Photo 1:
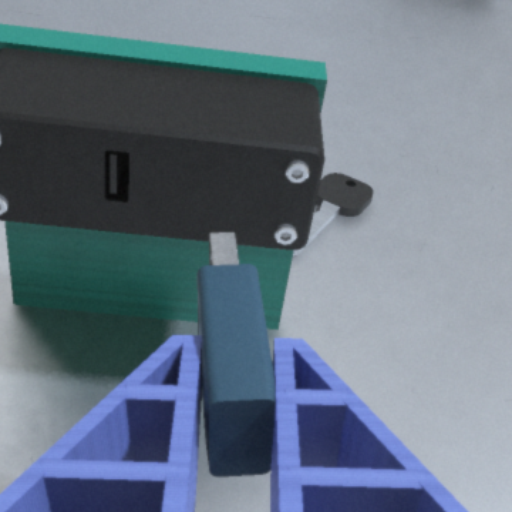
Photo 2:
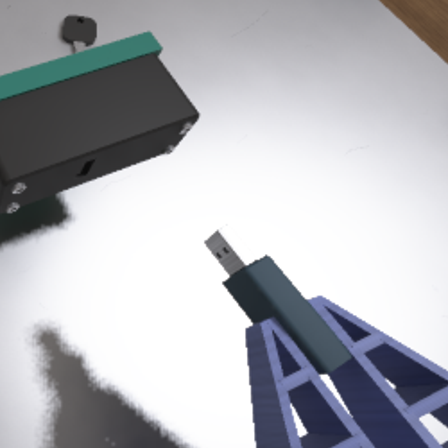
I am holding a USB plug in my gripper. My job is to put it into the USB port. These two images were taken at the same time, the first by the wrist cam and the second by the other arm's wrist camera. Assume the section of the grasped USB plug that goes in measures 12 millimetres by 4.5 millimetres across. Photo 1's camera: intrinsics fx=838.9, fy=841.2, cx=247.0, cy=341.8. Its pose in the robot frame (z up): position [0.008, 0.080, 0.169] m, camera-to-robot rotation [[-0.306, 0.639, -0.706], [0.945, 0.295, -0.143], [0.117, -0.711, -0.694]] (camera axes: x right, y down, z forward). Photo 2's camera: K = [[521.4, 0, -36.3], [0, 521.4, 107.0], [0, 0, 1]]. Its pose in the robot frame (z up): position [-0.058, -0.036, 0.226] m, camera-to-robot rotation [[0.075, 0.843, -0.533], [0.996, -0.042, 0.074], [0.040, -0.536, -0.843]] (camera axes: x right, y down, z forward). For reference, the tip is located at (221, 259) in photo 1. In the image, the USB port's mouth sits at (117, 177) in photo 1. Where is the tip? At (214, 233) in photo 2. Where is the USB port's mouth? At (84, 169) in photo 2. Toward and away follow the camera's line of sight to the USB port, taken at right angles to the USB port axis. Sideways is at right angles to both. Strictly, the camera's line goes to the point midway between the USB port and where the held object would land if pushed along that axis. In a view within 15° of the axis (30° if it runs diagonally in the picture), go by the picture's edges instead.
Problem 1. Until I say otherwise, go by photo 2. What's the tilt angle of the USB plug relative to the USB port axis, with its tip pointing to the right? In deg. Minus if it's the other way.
-5.9

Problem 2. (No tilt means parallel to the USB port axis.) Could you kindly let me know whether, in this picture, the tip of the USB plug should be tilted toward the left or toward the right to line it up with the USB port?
The tip should be tilted toward the right.
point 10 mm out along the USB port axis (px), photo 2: (99, 194)
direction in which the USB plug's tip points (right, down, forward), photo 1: [-0.09, -0.69, 0.72]
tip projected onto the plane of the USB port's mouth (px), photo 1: (227, 151)

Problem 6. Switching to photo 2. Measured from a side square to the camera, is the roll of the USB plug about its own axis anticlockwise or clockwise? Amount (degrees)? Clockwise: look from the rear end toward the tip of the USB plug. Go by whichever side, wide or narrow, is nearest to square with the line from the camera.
clockwise, 28.0°

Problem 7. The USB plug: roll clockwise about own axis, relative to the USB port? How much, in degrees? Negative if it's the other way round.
-5.0
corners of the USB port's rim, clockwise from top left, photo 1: (104, 149), (129, 152), (128, 202), (104, 200)
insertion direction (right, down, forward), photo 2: [-0.37, -0.79, 0.49]
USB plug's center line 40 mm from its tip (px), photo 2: (319, 362)
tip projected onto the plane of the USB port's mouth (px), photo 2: (150, 135)
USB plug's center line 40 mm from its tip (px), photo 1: (241, 432)
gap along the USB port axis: 36 mm

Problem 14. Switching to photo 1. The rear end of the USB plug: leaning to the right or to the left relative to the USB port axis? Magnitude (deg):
right, 5.8°

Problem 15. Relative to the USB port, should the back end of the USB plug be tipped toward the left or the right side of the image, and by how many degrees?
Toward the left side, 5.8 degrees

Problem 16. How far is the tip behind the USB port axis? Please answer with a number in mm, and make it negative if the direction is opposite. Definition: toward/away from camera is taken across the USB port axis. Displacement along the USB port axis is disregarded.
-11

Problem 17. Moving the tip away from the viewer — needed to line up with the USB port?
yes
